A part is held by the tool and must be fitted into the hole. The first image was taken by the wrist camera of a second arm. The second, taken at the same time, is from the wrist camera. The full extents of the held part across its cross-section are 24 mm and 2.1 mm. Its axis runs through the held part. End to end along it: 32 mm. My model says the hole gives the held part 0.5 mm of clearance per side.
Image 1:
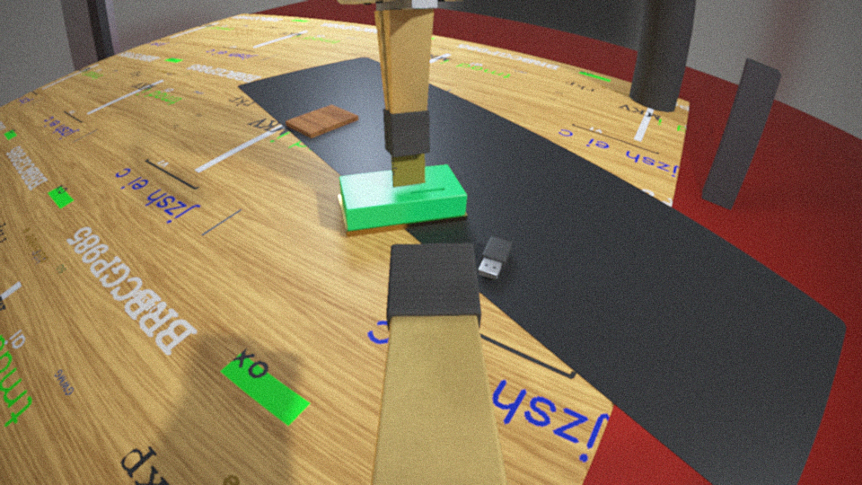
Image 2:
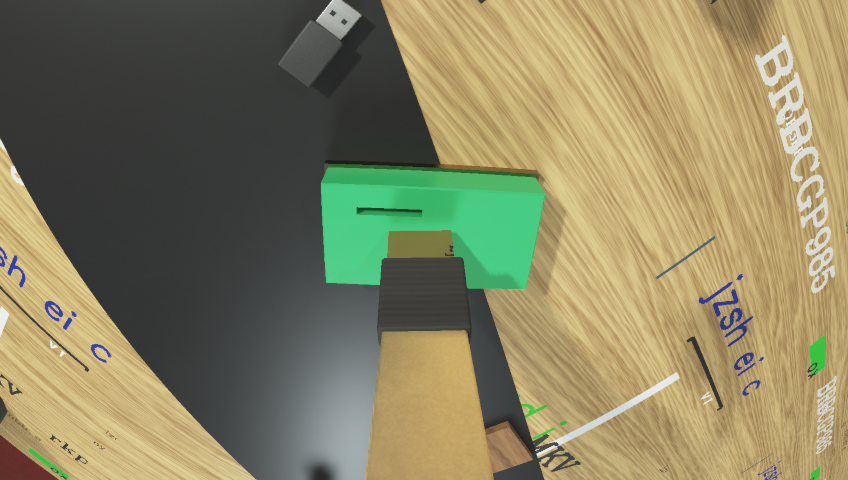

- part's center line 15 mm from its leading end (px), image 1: [408, 165]

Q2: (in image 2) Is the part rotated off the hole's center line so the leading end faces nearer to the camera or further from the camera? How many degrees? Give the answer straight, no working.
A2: 10.3° nearer

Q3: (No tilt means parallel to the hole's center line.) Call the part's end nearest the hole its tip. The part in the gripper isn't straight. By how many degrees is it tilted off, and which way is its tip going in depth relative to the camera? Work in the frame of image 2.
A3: 10.3°, tip toward the camera
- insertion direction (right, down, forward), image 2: [-0.02, -0.50, 0.87]
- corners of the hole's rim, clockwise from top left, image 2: [356, 207], [422, 209], [422, 217], [356, 214]
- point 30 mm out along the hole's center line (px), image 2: [385, 253]

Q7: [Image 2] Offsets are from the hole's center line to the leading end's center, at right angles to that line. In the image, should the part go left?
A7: Yes

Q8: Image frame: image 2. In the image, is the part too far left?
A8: No

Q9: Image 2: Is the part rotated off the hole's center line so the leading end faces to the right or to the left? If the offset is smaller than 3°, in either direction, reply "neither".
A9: neither

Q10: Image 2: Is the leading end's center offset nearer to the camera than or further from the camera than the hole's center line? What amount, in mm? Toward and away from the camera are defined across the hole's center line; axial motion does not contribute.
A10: 7.0 mm further

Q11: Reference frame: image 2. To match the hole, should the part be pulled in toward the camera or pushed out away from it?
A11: Pulled in
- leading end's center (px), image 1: [409, 184]
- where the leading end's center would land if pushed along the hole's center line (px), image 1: [409, 187]
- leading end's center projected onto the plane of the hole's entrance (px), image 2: [420, 229]
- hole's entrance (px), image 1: [427, 190]
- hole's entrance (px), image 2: [389, 212]
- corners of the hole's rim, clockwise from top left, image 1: [410, 191], [443, 187], [445, 189], [411, 194]
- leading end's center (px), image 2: [420, 232]
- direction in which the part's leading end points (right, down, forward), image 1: [0.01, 0.88, 0.47]

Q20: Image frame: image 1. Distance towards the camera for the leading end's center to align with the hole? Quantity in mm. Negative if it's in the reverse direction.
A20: 3.3
